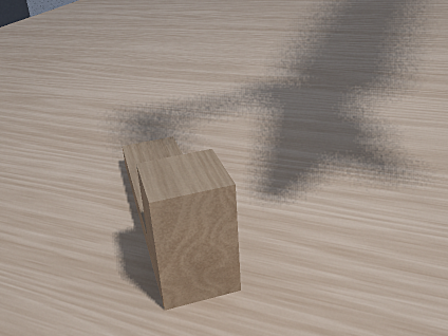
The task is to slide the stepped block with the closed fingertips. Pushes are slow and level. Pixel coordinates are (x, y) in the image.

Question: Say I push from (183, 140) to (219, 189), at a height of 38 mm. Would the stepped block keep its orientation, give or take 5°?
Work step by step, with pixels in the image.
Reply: In the image, it goes mostly down.
The center of mass is at (175, 207). Projected to the push's height, it's at (171, 172).
The push's line passes right of the center of mass.
Pushing down, right of the center of mass, turns it clockwise.
Answer: No
